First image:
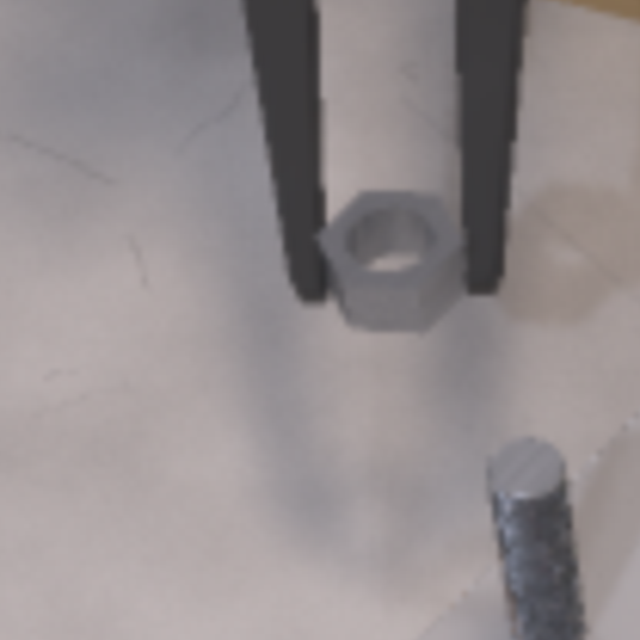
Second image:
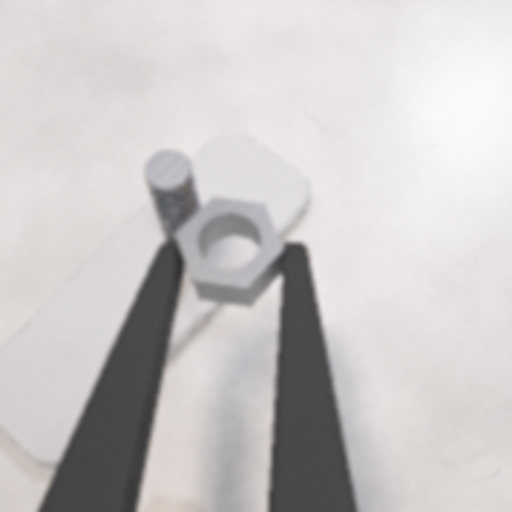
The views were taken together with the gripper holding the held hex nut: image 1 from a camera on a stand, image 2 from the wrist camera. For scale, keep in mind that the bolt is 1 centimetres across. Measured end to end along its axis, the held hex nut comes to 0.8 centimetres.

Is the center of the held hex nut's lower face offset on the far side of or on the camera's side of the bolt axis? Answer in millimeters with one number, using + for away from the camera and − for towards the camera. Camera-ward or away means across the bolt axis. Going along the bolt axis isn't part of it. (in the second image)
-27.6
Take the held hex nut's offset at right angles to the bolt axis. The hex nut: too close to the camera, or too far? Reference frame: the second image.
Too close
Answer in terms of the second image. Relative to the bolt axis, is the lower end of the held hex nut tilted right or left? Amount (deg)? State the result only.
0.0°
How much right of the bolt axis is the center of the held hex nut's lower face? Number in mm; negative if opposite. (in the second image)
7.7
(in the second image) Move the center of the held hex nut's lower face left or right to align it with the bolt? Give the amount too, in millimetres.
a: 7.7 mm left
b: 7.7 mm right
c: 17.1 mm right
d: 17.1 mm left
a
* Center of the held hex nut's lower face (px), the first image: x=397, y=285
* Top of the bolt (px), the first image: x=525, y=466
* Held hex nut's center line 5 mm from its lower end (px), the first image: x=393, y=258
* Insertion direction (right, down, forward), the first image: [0.01, 0.59, 0.81]
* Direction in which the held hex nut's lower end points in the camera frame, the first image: [0.01, 0.59, 0.81]
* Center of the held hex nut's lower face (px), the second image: x=233, y=263
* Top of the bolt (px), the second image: x=166, y=168
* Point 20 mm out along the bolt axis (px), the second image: x=150, y=109
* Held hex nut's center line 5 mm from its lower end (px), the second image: x=231, y=250
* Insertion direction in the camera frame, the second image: [0.03, 0.52, 0.85]
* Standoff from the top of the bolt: 7.3 mm
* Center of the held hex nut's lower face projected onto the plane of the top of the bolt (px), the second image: x=237, y=280
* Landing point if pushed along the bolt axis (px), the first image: x=404, y=324
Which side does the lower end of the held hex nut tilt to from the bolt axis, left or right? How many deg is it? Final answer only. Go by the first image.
0.0°
